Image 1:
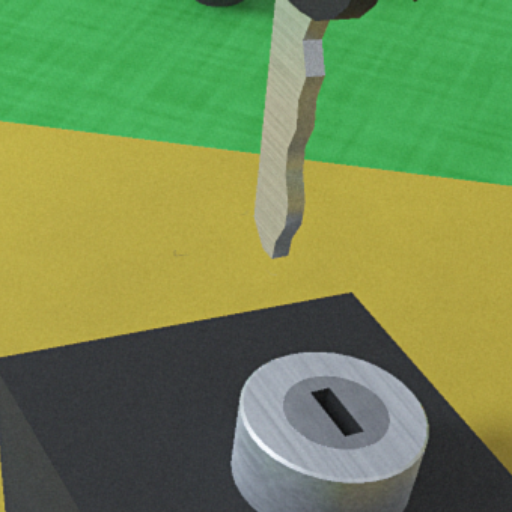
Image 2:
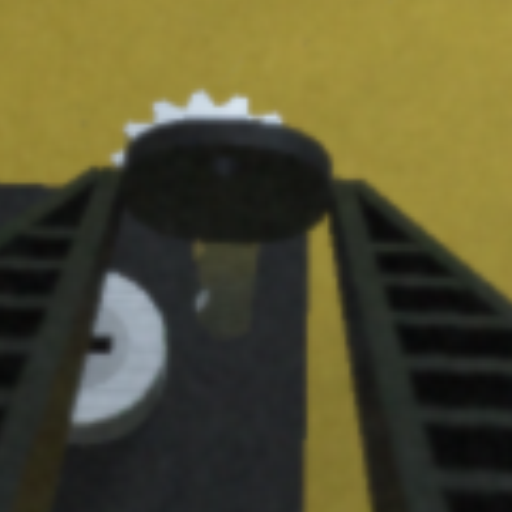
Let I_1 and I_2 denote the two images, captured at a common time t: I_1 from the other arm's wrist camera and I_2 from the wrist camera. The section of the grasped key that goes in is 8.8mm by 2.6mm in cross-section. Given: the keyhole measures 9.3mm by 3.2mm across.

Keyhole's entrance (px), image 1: (336, 411)
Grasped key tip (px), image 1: (275, 251)
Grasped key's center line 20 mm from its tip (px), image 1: (292, 114)
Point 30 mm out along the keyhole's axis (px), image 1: (382, 218)
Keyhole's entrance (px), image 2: (82, 343)
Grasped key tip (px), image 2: (220, 330)
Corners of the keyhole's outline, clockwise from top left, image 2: (54, 333), (113, 335), (111, 354), (52, 352)
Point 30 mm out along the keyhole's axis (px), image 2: (67, 268)
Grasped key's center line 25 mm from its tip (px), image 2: (223, 259)
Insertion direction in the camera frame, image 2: [-0.05, 0.45, 0.89]
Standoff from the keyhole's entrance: 10.8 mm
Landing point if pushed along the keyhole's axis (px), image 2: (219, 354)
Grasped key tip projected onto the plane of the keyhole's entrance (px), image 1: (266, 315)
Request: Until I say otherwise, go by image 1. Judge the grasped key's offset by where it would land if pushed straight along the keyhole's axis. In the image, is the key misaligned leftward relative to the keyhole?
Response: Yes
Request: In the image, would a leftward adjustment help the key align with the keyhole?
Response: No
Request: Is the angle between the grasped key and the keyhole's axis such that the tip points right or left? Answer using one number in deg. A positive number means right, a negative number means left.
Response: 1
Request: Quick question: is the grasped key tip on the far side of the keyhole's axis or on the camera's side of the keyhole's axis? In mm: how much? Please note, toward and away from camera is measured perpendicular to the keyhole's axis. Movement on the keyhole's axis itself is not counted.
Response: 18.0 mm to the far side
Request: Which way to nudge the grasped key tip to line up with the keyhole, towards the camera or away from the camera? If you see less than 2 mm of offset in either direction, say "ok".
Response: Towards
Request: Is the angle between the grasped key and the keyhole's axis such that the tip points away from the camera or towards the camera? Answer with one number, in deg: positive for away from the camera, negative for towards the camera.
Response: 1
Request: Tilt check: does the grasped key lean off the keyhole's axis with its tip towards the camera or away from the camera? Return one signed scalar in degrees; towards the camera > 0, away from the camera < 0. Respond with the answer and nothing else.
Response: -1
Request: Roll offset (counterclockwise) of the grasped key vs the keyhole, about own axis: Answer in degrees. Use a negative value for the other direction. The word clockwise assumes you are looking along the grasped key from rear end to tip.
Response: 0
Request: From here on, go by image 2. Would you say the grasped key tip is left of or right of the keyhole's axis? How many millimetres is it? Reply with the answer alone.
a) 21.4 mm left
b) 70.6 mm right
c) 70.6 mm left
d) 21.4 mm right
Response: d
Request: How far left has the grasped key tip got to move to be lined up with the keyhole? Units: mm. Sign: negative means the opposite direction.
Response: 21.4
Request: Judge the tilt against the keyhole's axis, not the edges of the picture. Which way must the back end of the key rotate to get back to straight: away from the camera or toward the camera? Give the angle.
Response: Toward the camera, 2°
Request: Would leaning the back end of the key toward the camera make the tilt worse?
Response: No
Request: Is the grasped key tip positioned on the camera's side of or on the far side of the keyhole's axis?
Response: Camera's side
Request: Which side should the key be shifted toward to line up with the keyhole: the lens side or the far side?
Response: the far side
